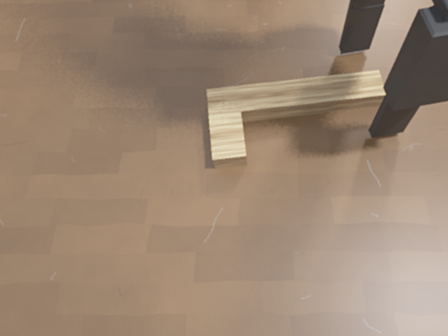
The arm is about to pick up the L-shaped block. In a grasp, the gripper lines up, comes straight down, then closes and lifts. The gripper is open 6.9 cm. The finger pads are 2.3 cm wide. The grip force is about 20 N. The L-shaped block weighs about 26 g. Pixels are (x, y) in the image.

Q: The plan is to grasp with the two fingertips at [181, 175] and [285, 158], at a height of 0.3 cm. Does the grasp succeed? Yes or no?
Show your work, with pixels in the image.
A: Way in: clear.
The fingers overlap it by 0.9 cm from their tips.
Width at the pads: 2.1 cm
Once gripped, the pads press on it head-on.
Weight: about 26 g
Center of mass: [281, 106], 5.3 cm horizontally from the middle of where it's gripped
The pads can hold that.
Answer: Yes
